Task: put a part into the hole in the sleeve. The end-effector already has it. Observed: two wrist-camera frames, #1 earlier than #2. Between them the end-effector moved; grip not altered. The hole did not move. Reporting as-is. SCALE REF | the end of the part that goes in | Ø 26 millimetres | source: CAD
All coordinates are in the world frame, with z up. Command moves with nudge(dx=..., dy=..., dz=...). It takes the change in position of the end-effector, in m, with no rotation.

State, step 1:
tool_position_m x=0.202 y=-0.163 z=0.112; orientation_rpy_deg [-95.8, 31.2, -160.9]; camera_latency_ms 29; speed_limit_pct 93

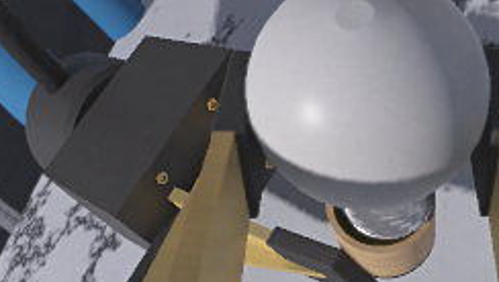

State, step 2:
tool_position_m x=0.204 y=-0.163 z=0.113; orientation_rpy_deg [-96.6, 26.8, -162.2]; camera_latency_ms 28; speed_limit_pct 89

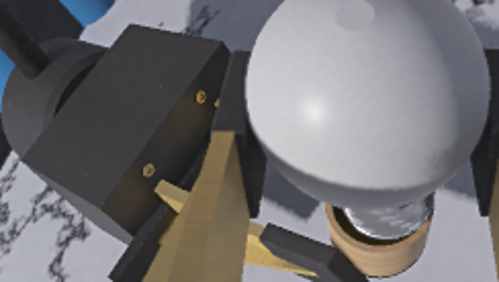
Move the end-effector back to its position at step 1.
nudge(dx=-0.002, dy=0.000, dz=-0.001)

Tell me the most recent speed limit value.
89%
